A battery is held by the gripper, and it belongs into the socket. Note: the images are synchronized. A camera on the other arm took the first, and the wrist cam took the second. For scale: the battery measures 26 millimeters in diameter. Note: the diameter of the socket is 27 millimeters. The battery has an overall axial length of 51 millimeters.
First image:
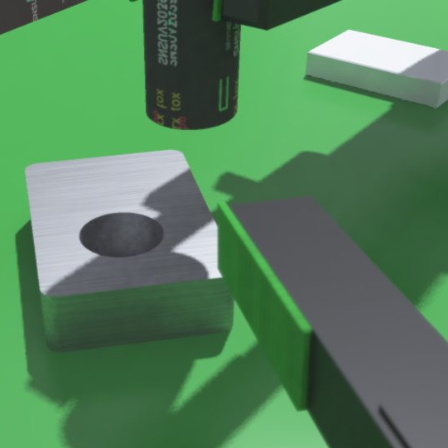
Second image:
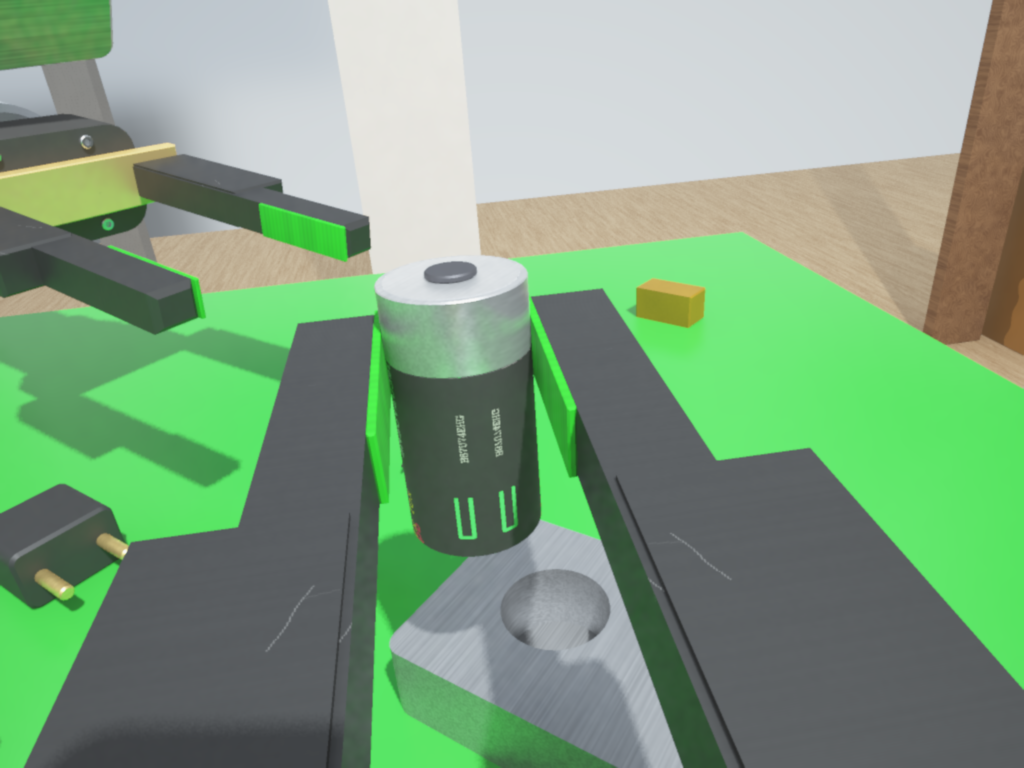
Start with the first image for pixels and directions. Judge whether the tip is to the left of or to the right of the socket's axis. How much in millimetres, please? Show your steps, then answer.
Tip at (191, 111), socket at (121, 233)
Gap along the axis ≈ 40.9 mm
Pushed straight in, it lands at (189, 233)
Its miss has a component of 67.8 px to the right
Scale that way ≈ 3.16 px/mm
Offset = 67.8 / 3.16 = 21.5 mm
Answer: 21.5 mm right
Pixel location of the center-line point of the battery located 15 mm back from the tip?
(191, 59)
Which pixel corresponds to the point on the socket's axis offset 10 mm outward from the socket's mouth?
(120, 206)
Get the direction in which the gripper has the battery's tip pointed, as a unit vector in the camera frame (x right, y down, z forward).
[0.05, 0.79, 0.62]
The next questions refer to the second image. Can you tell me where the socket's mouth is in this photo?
(555, 606)
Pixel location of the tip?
(477, 515)
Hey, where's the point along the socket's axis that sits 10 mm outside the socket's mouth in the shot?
(553, 575)
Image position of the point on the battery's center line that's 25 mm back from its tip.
(465, 405)
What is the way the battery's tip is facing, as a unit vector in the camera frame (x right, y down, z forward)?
[0.07, 0.89, 0.44]
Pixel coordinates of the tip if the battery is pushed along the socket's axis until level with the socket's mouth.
(493, 660)
